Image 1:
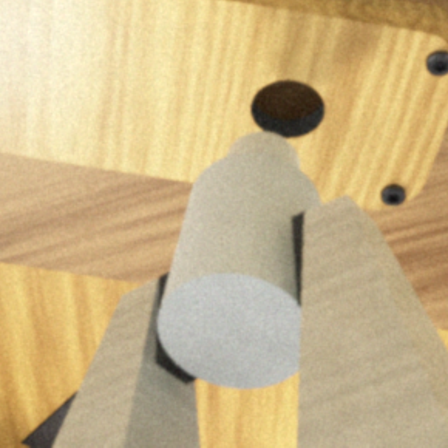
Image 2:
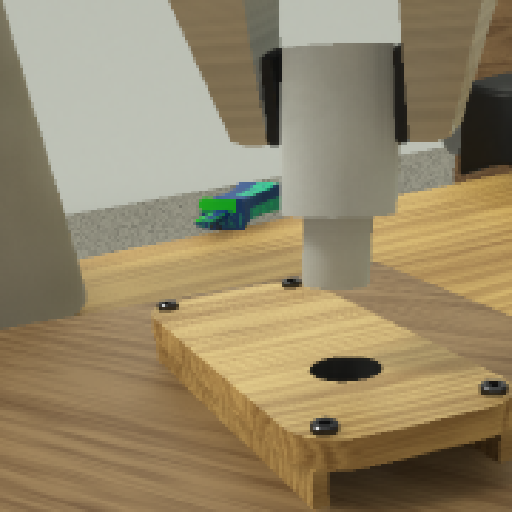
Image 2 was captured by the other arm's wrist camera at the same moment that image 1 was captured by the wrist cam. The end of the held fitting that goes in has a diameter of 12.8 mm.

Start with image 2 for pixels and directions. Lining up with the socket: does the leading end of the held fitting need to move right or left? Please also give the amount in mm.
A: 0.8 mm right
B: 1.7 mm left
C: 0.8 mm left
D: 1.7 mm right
D
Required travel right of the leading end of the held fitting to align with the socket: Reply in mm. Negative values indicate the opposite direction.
1.7
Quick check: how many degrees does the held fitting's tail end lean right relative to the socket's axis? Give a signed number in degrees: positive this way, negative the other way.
3
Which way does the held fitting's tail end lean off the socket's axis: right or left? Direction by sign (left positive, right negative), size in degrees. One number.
-3
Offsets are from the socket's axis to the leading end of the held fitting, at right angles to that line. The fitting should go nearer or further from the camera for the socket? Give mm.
Nearer, 3.8 mm.
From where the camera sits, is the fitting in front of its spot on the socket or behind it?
behind
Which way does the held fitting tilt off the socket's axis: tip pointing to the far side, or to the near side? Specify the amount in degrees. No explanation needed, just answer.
7 deg to the near side
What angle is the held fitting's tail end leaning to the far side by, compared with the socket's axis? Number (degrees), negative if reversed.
7
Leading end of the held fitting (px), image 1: (263, 160)
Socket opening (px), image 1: (287, 109)
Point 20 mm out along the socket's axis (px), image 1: (286, 182)
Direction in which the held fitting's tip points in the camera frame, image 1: [0.13, -0.49, 0.86]
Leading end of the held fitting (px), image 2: (335, 284)
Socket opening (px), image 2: (345, 368)
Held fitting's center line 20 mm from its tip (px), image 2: (338, 174)
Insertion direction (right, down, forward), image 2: [0.09, 0.89, 0.45]
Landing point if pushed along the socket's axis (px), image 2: (337, 362)
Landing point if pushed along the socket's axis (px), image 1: (266, 105)
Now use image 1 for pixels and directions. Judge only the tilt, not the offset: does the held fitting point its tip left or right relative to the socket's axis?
Right
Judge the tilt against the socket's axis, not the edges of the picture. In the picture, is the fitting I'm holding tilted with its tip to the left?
No
